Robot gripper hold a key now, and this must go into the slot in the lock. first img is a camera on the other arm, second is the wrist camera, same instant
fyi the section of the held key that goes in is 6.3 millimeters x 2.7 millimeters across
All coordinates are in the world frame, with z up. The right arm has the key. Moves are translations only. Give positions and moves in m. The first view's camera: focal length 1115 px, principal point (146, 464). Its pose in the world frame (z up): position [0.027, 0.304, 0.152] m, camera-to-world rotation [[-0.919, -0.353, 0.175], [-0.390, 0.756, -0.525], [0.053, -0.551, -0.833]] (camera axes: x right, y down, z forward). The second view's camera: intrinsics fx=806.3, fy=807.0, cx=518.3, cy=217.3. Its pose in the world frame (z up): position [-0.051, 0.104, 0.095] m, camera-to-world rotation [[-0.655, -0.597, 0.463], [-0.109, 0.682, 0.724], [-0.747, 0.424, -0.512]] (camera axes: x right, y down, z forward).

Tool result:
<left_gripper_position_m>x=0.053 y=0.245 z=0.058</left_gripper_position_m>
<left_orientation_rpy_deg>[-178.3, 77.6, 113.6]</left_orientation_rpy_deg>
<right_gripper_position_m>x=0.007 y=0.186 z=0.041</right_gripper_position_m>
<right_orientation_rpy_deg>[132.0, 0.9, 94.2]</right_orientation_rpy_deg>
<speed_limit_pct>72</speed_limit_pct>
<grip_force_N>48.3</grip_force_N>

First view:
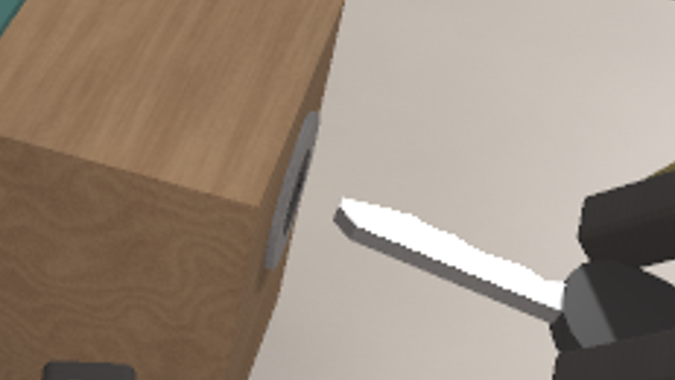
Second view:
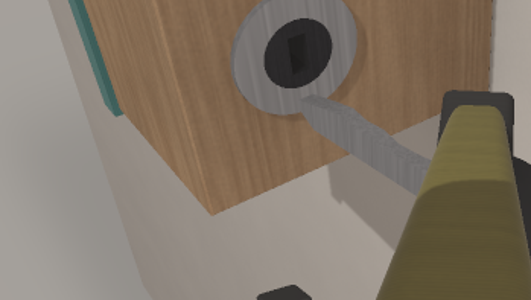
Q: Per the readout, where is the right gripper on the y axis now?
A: 0.186
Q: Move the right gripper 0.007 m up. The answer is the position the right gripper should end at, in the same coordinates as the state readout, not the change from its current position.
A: x=0.007 y=0.186 z=0.048
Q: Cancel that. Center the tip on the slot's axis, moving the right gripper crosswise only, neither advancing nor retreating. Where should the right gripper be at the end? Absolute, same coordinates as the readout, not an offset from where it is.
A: x=0.007 y=0.182 z=0.038
